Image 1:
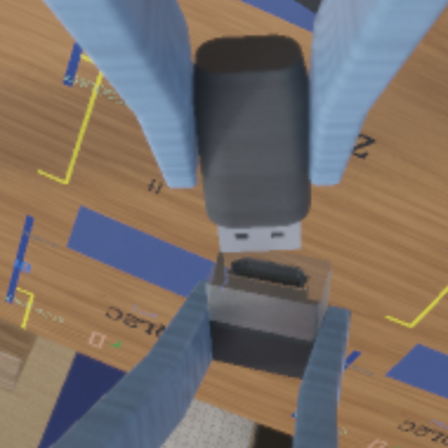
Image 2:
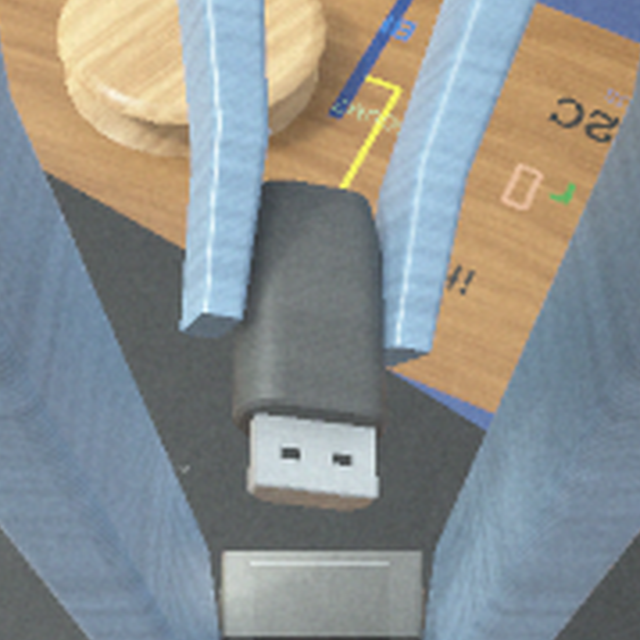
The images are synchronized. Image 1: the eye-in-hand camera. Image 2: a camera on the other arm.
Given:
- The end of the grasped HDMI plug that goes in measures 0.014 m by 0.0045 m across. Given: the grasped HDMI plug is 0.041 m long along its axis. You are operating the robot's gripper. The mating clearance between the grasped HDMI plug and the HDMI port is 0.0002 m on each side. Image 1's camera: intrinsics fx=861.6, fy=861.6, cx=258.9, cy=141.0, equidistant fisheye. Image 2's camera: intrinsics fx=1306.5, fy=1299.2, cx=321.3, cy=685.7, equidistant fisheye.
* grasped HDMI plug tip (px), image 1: [260, 242]
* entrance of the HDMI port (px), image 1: [269, 272]
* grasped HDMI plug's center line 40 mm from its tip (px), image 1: [248, 58]
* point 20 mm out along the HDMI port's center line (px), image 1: [268, 189]
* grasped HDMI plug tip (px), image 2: [310, 499]
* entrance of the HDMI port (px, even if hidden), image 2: [321, 573]
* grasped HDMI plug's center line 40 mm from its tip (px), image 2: [309, 210]
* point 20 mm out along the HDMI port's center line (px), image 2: [321, 420]
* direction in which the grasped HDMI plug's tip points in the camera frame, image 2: [0.01, 0.96, -0.26]
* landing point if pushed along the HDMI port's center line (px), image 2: [310, 568]
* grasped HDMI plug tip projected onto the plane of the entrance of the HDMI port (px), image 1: [261, 276]

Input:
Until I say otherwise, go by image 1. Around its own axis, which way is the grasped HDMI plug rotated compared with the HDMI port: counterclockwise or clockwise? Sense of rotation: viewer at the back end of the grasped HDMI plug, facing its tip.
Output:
counterclockwise

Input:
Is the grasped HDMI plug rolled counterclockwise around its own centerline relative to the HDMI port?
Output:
yes

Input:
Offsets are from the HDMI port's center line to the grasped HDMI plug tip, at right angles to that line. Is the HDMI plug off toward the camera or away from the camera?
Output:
toward the camera

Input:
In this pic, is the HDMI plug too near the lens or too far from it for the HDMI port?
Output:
Too near

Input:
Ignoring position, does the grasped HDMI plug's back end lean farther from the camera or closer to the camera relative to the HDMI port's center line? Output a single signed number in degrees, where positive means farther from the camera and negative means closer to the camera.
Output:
-5

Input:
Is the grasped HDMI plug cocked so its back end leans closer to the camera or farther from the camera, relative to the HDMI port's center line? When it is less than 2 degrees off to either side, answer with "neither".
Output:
closer

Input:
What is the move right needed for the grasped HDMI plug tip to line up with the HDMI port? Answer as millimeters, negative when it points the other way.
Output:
+1.5

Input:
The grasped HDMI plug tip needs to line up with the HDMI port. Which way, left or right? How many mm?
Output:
right, 1.5 mm

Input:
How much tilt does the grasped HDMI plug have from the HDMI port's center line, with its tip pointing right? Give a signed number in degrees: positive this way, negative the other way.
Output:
+2

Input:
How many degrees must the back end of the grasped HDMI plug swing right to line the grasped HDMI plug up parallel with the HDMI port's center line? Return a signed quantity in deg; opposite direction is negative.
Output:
+2

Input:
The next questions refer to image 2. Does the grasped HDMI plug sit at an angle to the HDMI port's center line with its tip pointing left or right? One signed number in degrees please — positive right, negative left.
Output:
+1
